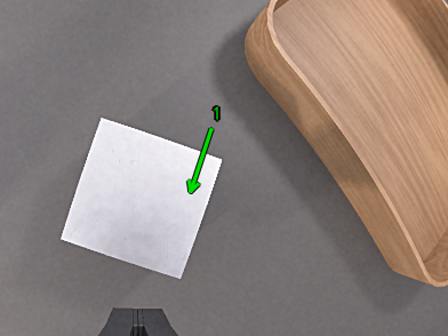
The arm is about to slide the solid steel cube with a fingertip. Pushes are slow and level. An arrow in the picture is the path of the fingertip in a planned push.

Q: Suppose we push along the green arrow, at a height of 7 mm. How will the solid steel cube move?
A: It slides, and turns clockwise by about 25° (seen from above).
